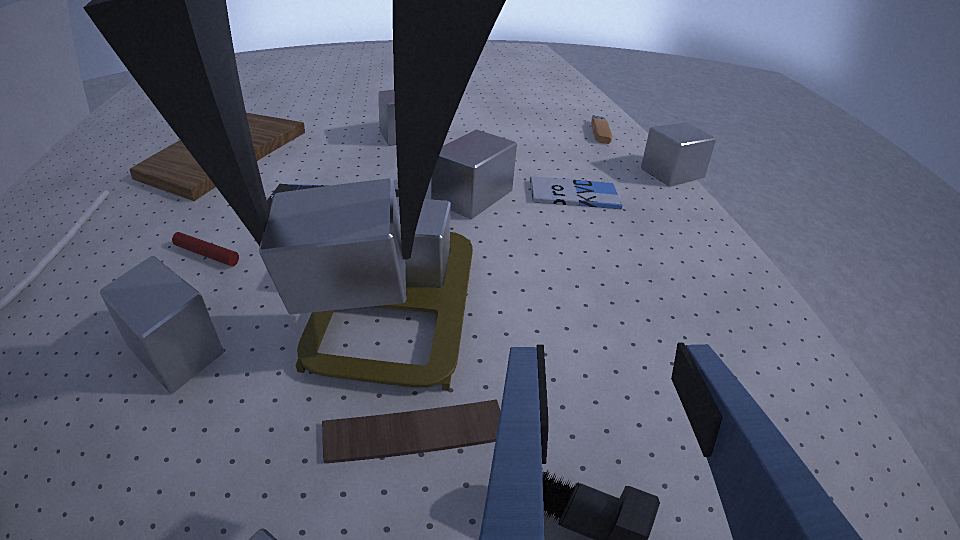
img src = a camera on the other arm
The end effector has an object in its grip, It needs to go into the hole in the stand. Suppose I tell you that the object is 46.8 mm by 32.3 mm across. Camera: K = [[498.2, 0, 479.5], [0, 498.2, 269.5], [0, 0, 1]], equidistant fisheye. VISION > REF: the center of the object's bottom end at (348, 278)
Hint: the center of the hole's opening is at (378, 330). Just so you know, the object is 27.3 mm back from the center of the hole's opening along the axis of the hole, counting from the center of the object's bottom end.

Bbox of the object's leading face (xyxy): [290, 245, 404, 314]
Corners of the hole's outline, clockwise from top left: (336, 299), (438, 309), (428, 365), (314, 352)
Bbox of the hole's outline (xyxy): [314, 299, 438, 365]
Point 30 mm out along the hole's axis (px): (372, 276)
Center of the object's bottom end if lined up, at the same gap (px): (373, 282)
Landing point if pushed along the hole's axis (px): (355, 327)

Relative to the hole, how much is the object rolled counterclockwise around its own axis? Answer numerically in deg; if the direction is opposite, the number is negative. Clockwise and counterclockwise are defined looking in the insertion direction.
11

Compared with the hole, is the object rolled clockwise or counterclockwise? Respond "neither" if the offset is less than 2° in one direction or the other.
Counterclockwise

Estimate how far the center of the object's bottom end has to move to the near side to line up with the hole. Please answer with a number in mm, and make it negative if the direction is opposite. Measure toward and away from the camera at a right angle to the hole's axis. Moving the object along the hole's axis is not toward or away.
4.0

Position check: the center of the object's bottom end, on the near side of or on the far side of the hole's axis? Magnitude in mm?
Far side, 4.0 mm

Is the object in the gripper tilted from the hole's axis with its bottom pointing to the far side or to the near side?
Far side

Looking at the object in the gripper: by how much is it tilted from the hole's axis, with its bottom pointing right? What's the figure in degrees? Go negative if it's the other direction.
7
